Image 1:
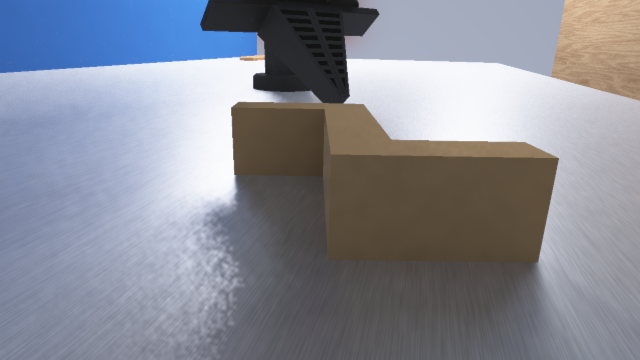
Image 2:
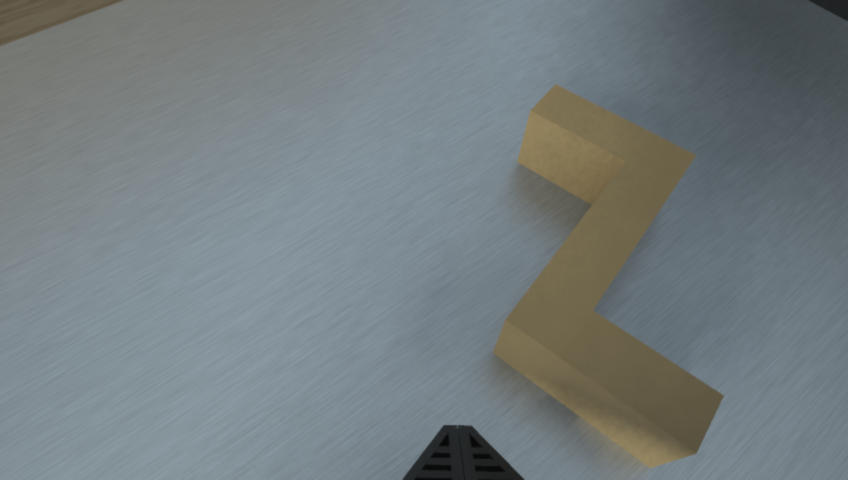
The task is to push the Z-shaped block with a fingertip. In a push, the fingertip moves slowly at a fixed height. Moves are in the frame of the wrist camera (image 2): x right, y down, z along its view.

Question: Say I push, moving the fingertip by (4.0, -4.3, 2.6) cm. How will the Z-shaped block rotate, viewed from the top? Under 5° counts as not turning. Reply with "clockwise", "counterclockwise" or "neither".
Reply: neither
